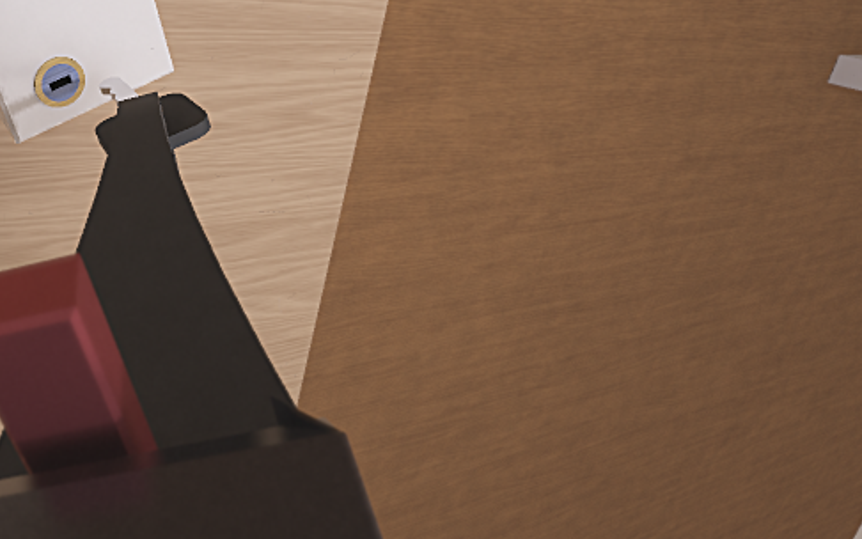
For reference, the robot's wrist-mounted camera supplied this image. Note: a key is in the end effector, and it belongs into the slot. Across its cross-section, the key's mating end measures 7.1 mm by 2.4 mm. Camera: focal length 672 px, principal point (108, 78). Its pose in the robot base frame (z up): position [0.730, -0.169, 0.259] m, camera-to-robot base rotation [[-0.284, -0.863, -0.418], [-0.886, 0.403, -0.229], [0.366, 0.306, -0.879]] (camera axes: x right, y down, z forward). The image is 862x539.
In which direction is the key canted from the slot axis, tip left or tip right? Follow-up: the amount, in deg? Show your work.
Tip at (107, 82)
10 mm back along its center line: (115, 90)
If it were straight, that would be at (120, 92)
The difference has a component of 4.1 px left
At about 3.08 px/mm, that's 4.1 / 3.08 = 1.3 mm
Its tail end leans asin(1.3 / 10) = 7° that way, so its tip points right
Final answer: Right, 7°

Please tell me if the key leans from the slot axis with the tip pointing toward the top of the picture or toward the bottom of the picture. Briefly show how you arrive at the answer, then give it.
Tip at (107, 82)
10 mm back along its center line: (115, 90)
If it were straight, that would be at (120, 92)
The difference has a component of 2.3 px toward the top of the picture
At about 3.09 px/mm, that's 2.3 / 3.09 = 0.7 mm
Its tail end leans asin(0.7 / 10) = 4° that way, so its tip points toward the bottom of the picture
Final answer: Down

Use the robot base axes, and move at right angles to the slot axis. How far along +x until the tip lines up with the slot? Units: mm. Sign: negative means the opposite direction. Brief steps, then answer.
Move right ≈ -12.1 mm, along [-0.31, -0.95, 0.00]
Move toward the bottom of the picture ≈ 2.5 mm, along [-0.95, 0.31, 0.00]
x: -12.1 × -0.31 + 2.5 × -0.95 = 1.4 mm
Final answer: 1.4

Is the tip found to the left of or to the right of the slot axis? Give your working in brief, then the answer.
Tip at (107, 82), slot at (60, 82)
Gap along the axis ≈ 11.6 mm
Pushed straight in, it lands at (95, 71)
Its miss has a component of 35.0 px right
Scale that way ≈ 2.89 px/mm
Offset = 35.0 / 2.89 = 12.1 mm
Final answer: Right

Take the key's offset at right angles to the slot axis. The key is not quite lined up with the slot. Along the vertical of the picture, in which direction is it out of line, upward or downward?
Upward

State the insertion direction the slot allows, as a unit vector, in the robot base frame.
[0.00, 0.00, -1.00]

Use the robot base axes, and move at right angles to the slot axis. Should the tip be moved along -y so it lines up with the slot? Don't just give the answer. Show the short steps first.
Move right ≈ -12.1 mm, along [-0.31, -0.95, 0.00]
Move toward the bottom of the picture ≈ 2.5 mm, along [-0.95, 0.31, 0.00]
y: -12.1 × -0.95 + 2.5 × 0.31 = 12.3 mm
Final answer: No

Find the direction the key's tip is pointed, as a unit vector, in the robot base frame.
[-0.11, -0.10, -0.99]

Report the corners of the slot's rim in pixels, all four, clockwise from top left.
(48, 83), (69, 74), (72, 81), (51, 91)

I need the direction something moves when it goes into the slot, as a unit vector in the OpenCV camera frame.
[-0.37, -0.31, 0.88]

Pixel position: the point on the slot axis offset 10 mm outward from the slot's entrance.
(70, 92)

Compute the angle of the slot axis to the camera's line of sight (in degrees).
26°

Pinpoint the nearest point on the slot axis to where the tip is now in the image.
(71, 94)
